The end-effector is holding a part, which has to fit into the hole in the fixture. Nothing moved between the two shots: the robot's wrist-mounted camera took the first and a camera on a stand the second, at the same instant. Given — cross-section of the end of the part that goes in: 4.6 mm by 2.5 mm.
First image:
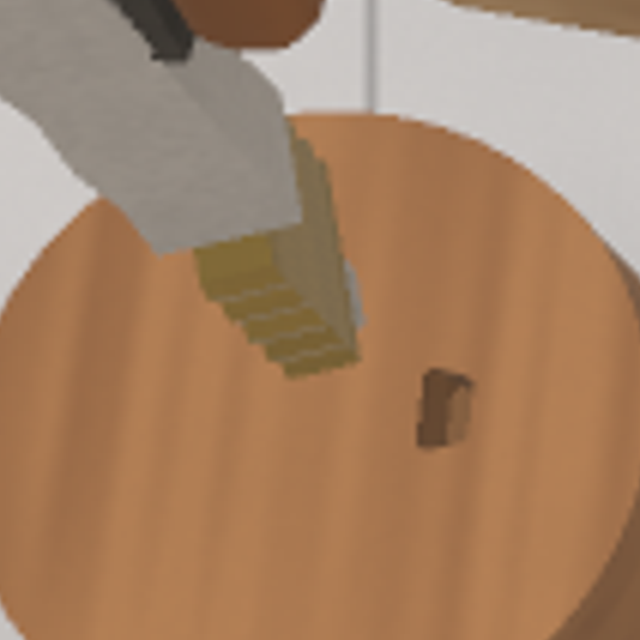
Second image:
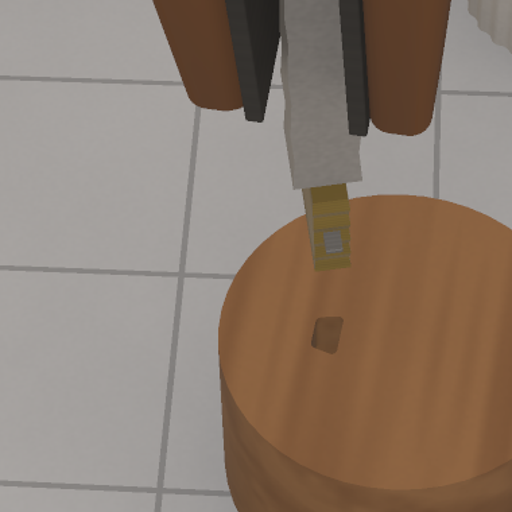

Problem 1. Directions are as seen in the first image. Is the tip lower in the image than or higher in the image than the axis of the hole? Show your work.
Tip at (340, 306), hole at (445, 409)
Gap along the axis ≈ 18.5 mm
Pushed straight in, it lands at (447, 384)
Its miss has a component of 25.1 px up in the image
Scale that way ≈ 16.0 px/mm
Offset = 25.1 / 16.0 = 1.6 mm
=> Higher
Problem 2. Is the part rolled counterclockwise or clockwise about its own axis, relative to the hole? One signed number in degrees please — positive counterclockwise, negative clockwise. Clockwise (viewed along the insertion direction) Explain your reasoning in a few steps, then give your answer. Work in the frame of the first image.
Across its tip, its midline runs from (320, 311) to (360, 301)
Matched to the hole, that would run from (320, 305) to (360, 307)
So it's rolled about 18° counterclockwise
=> 18
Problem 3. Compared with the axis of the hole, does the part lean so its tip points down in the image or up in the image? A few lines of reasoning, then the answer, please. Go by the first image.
Tip at (340, 306)
30 mm back along its center line: (120, 62)
If it were straight, that would be at (105, 134)
The difference has a component of 73.9 px up in the image
At about 21.14 px/mm, that's 73.9 / 21.14 = 3.5 mm
Its tail end leans asin(3.5 / 30) = 7° that way, so its tip points down in the image
=> Down
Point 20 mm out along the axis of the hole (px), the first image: (328, 326)
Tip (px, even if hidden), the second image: (325, 245)
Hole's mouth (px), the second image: (326, 333)
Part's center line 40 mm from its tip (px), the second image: (318, 21)
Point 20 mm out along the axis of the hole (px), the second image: (327, 224)
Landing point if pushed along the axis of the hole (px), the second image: (324, 345)
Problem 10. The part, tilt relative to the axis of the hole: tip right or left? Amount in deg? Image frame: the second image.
Right, 1 deg
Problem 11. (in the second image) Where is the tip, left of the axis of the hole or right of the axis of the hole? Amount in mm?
Left, 0.2 mm
